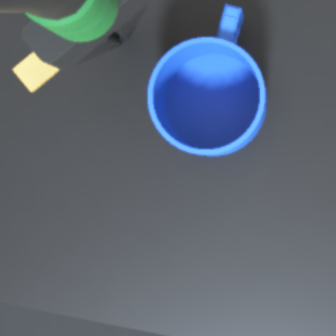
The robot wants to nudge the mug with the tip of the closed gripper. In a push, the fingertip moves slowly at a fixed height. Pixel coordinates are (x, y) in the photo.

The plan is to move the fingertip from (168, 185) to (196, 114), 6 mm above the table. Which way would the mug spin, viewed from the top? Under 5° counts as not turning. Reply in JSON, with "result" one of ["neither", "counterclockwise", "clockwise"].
{"result": "clockwise"}
